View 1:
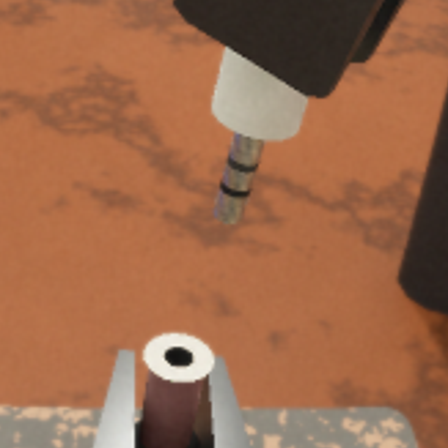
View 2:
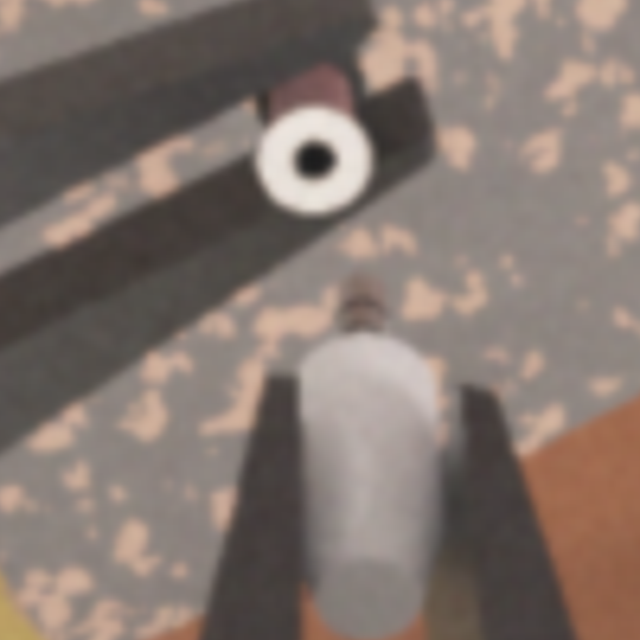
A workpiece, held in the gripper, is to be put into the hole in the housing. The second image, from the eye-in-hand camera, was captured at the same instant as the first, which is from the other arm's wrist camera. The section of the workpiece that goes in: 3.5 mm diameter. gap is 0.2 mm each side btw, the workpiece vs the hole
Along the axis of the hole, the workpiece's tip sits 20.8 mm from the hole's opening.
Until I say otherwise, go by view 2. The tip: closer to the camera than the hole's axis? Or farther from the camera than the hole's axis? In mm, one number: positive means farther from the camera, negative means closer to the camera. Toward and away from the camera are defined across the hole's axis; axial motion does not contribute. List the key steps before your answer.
View 2: tip at x=360, y=288, hole at x=314, y=160
View 1: tip at x=226, y=217, hole at x=179, y=357
Let g be the gap along the axis, d the offset away from view 2's camera, and s the offset to the right in view 2
s ≈ 2.6 mm
In view 2 it looks 9.5 mm out along the axis: 0.36 g + 0.93 d - 0.02 s = 9.5
In view 1 it looks 16.7 mm out along the axis: 0.74 g - 0.15 d + 0.66 s = 16.7
Solving: g = 20.7 mm, d = 2.3 mm
Answer: 2.3

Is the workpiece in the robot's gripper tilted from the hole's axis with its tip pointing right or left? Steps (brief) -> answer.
Tip at x=360, y=288
30 mm back along its center line: x=366, y=541
If it were straight, that would be at x=386, y=501
The difference has a component of 22.7 px left
At about 16.78 px/mm, that's 22.7 / 16.78 = 1.4 mm
Its tail end leans asin(1.4 / 30) = 3° that way, so its tip points right
Answer: Right

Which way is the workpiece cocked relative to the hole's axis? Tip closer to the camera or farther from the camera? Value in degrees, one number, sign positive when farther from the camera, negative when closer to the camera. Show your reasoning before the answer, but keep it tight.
If it were straight, the workpiece would be seen about 25° from end-on
It's seen about 30° from end-on
Its tail end leans 30 - 25 = 5° farther from the camera, so its tip points closer to the camera
Answer: -5
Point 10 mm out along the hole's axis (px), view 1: x=189, y=296
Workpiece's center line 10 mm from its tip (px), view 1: x=247, y=146
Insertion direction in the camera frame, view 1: [-0.06, 0.80, 0.59]
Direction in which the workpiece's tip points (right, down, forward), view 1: [-0.13, 0.75, 0.65]
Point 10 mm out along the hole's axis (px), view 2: x=318, y=207
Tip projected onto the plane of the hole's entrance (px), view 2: x=348, y=182
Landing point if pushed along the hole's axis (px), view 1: x=201, y=350

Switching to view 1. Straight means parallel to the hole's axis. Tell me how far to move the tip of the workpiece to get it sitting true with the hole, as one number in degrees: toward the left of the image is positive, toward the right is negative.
-5°

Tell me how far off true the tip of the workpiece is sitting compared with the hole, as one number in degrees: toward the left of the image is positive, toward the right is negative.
5°
